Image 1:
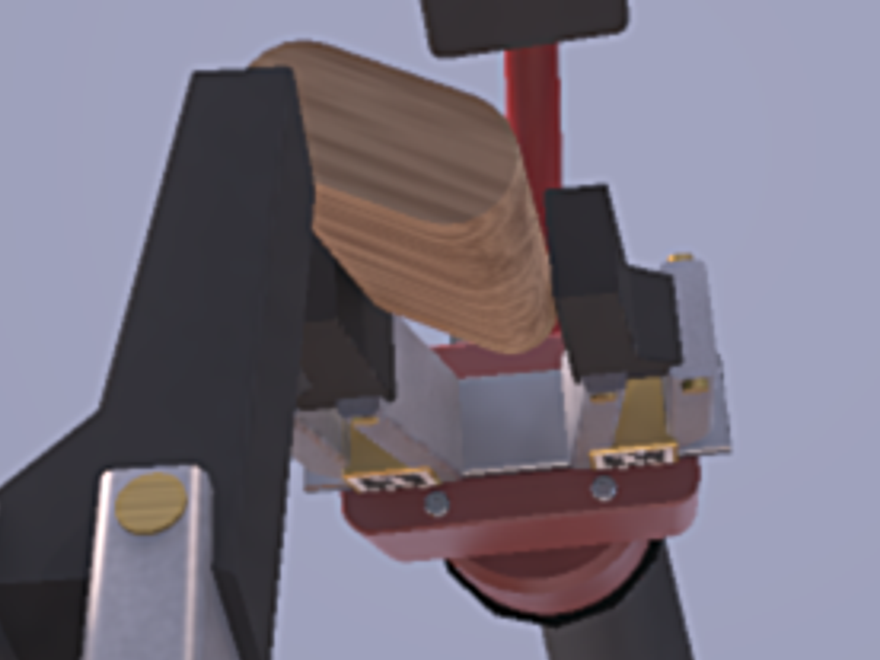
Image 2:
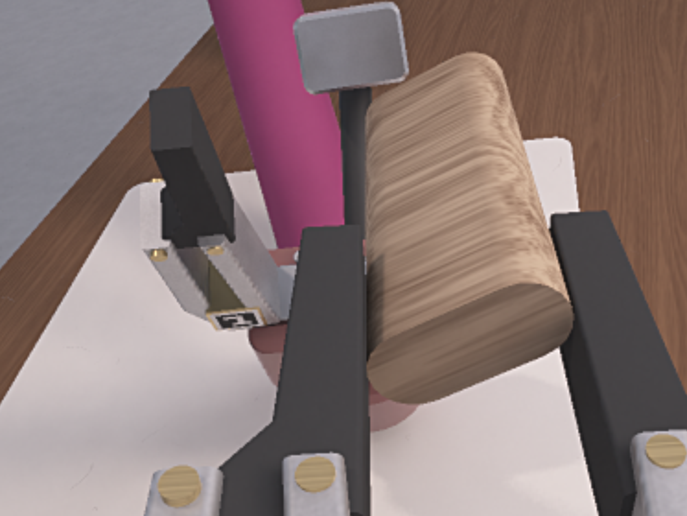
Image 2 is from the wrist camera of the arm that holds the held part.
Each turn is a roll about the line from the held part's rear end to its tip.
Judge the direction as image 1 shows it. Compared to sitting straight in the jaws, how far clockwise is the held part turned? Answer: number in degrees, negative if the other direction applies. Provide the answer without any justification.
26

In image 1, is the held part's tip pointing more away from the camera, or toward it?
toward

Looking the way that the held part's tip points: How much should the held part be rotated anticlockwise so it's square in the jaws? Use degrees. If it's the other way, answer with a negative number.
-26

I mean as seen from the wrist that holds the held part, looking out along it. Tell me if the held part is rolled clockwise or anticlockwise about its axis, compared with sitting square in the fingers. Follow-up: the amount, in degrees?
anticlockwise, 26°
